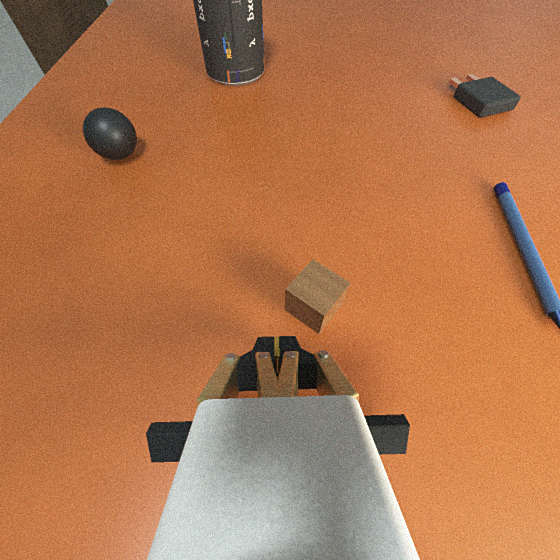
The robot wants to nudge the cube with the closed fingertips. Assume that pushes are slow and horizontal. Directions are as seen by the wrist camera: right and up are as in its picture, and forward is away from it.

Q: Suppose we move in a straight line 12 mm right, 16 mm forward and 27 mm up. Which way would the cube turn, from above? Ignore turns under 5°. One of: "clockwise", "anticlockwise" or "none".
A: clockwise

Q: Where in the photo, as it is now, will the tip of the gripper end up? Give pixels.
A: (297, 296)

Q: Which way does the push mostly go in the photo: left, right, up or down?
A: up

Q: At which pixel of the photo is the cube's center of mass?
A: (315, 297)

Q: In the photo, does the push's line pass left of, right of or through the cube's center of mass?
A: Left of it

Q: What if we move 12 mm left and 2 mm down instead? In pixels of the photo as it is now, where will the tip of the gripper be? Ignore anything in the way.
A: (255, 351)

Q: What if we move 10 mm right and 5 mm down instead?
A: (296, 357)

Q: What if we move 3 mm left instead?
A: (271, 347)

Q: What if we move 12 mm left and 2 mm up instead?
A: (254, 344)

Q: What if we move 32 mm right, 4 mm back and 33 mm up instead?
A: (337, 287)
